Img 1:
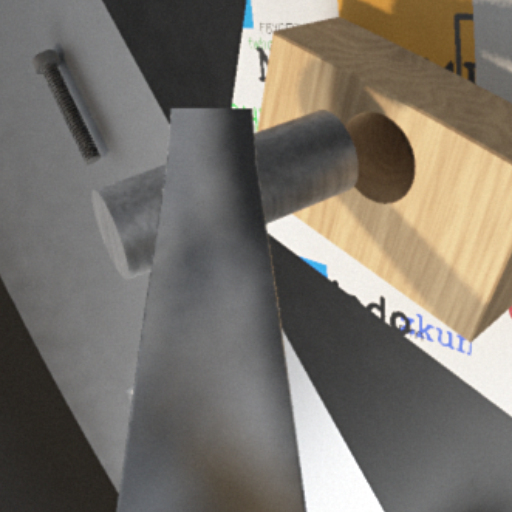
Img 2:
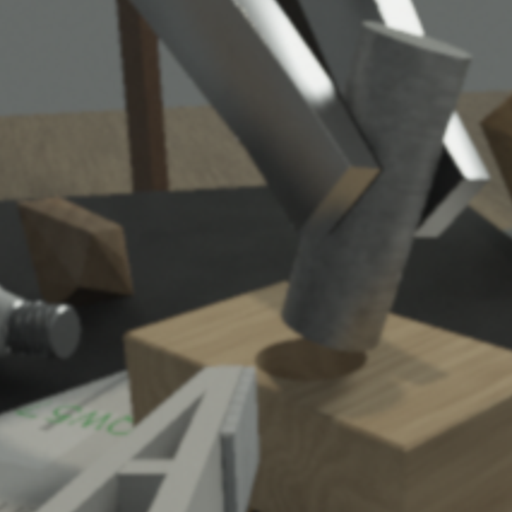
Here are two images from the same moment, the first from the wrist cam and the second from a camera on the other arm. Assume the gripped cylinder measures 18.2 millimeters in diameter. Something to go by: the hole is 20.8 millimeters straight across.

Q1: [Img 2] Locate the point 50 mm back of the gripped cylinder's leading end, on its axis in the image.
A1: [415, 45]

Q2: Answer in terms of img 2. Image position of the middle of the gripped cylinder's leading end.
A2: [330, 327]

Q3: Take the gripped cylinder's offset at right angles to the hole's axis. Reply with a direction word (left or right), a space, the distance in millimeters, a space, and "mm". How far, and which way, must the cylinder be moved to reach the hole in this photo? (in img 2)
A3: left 4 mm

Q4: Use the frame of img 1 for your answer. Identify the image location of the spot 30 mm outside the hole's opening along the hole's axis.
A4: [280, 201]

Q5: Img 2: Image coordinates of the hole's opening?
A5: [310, 358]

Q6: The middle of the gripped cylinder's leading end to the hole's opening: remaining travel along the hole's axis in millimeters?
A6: 8 mm

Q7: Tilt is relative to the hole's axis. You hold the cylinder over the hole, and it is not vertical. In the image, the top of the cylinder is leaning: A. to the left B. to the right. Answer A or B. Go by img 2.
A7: B

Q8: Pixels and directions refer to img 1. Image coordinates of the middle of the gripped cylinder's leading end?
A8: [333, 150]

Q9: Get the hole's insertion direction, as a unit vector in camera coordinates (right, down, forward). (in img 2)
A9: [0.00, 0.92, 0.38]

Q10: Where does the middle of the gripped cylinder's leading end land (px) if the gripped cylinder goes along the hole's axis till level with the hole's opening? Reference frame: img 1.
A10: [356, 141]

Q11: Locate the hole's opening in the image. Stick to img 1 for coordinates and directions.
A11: [376, 158]

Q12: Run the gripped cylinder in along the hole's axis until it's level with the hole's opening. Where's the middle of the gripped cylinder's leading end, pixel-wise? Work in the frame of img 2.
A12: [331, 368]

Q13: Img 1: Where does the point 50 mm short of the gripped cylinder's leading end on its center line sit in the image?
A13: [114, 233]

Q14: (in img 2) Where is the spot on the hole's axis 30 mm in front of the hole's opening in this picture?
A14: [306, 197]

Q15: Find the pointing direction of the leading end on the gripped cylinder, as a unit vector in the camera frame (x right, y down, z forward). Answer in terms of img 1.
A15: [0.89, -0.32, 0.33]

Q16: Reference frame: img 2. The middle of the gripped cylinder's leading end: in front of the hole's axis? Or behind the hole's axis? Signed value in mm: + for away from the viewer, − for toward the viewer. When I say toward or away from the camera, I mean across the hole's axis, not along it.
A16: -5

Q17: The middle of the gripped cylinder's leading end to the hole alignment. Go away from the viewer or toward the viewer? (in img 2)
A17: Away

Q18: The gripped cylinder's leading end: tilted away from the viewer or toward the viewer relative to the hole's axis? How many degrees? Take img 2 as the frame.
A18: Away, 1°

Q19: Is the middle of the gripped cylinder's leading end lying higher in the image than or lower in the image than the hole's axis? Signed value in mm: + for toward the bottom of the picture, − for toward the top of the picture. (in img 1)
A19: -5

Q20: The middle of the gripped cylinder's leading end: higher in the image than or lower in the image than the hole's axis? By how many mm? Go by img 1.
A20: Higher, 5 mm
